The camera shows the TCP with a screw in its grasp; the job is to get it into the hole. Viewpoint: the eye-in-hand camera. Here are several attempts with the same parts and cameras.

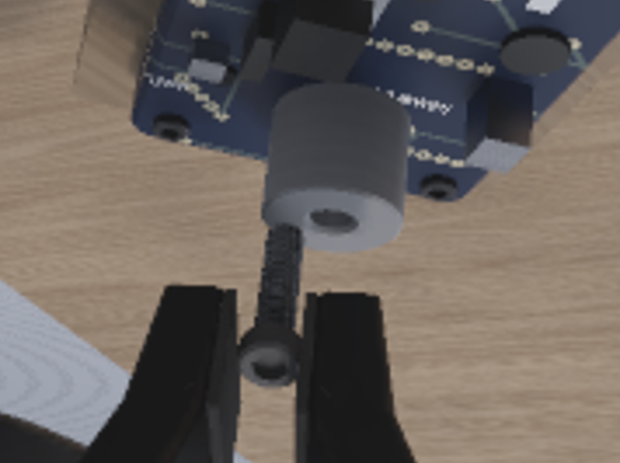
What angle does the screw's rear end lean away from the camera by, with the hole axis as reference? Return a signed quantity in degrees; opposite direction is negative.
-23.2
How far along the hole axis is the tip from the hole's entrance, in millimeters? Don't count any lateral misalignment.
1 mm

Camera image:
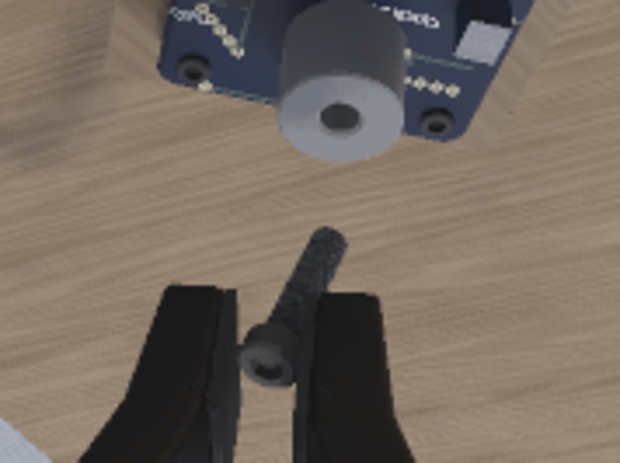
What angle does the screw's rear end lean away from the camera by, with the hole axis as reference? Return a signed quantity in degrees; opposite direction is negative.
-9.0
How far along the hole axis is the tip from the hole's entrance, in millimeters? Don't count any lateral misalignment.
25 mm

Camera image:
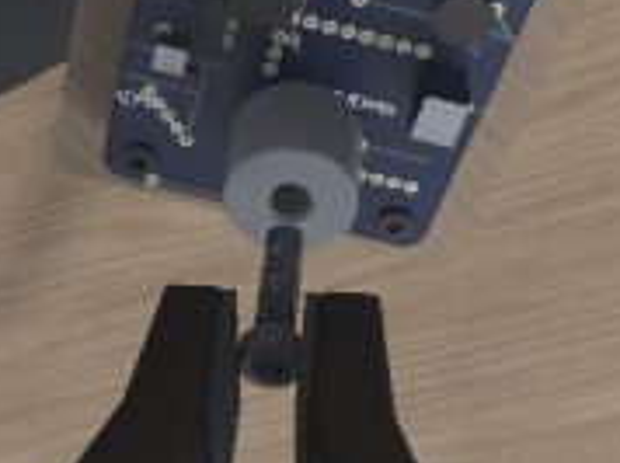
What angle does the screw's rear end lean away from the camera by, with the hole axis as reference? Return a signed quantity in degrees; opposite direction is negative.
0.0
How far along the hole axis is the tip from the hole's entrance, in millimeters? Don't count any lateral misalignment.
7 mm

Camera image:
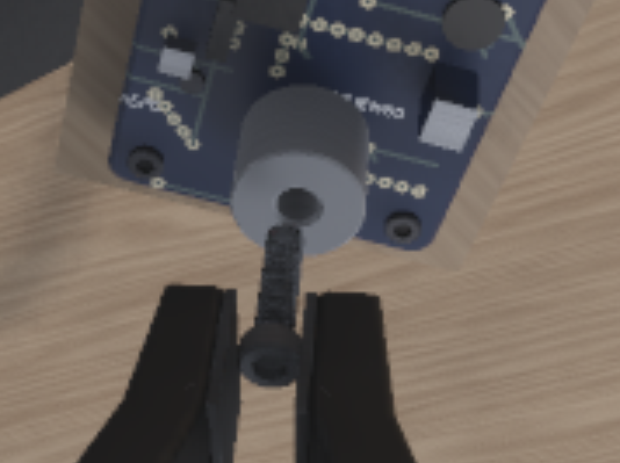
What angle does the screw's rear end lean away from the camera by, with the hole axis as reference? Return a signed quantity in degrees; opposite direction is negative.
0.0
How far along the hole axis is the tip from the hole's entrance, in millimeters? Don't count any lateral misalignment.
5 mm
